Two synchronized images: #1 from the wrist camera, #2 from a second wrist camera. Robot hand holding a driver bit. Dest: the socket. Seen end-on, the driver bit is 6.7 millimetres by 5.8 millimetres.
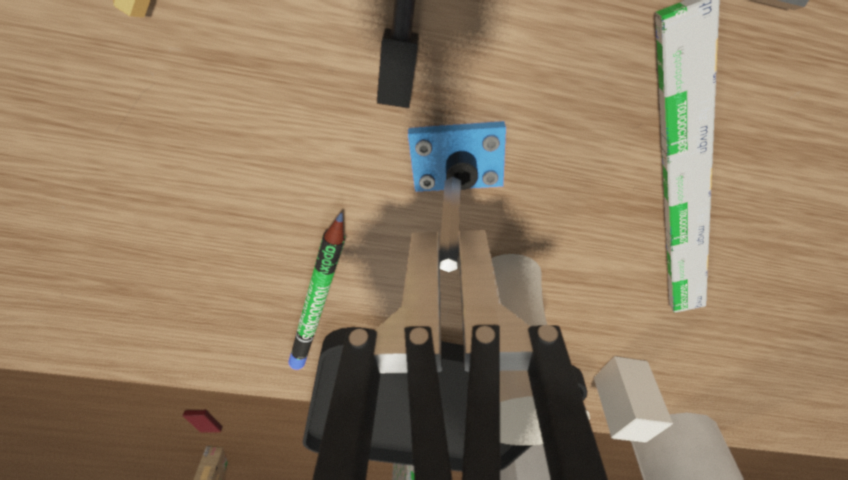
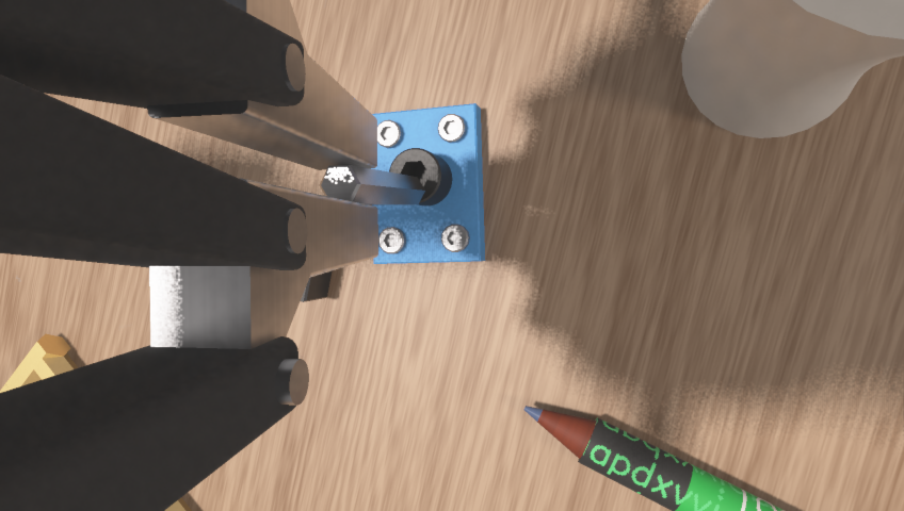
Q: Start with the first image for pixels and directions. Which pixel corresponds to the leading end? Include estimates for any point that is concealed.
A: (452, 183)
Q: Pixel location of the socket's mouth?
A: (462, 177)
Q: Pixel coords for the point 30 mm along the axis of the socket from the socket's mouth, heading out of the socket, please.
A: (466, 230)
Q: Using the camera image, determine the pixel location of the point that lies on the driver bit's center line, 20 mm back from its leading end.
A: (450, 221)
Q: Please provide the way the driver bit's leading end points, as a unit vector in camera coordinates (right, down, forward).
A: [0.08, -0.74, 0.67]
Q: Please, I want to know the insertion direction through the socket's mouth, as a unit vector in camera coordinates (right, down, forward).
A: [0.02, -0.68, 0.73]
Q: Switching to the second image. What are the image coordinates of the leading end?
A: (410, 191)
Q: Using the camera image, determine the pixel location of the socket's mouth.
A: (413, 175)
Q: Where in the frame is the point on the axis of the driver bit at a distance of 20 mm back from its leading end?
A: (380, 188)
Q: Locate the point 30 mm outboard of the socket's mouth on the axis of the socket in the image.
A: (354, 156)
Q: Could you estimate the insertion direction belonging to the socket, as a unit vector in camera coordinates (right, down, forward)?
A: [0.28, -0.02, 0.96]
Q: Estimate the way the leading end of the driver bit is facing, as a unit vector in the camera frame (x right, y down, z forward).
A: [0.21, -0.08, 0.98]
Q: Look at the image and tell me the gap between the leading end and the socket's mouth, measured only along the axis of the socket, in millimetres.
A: 3
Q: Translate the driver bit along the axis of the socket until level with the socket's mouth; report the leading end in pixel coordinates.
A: (415, 192)
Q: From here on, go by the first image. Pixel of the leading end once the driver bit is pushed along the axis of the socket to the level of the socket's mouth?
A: (452, 178)
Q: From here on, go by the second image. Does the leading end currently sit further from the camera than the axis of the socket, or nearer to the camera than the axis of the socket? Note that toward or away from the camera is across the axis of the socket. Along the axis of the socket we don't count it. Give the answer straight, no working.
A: nearer
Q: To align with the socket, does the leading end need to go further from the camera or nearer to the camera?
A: further
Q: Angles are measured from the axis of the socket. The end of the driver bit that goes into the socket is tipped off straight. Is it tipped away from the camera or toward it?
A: away
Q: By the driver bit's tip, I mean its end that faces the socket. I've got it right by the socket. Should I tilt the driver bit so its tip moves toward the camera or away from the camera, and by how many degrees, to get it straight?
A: Tip toward the camera, 5°
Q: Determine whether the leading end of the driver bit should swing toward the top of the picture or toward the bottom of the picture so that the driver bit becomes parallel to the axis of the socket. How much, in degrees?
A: 2° down
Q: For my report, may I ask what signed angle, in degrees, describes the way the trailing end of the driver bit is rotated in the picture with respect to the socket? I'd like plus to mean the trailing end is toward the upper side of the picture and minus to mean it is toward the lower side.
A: -2°
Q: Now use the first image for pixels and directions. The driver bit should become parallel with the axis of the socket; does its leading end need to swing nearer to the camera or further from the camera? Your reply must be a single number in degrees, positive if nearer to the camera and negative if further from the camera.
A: -4
